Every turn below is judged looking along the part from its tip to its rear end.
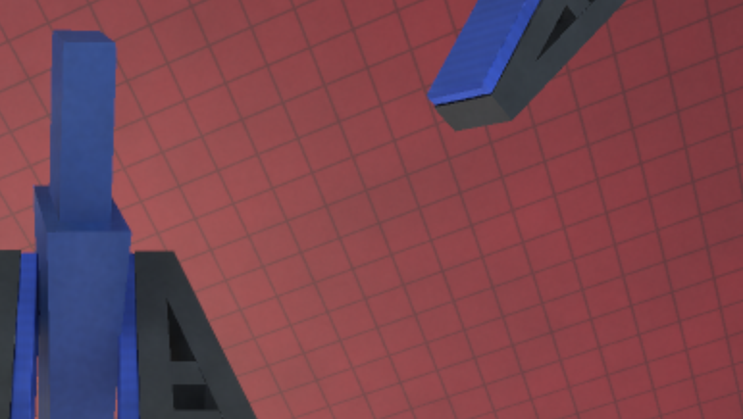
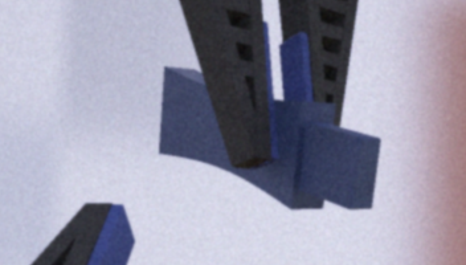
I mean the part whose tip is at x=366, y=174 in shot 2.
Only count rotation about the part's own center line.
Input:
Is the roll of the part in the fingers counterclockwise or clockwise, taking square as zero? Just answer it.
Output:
Counterclockwise
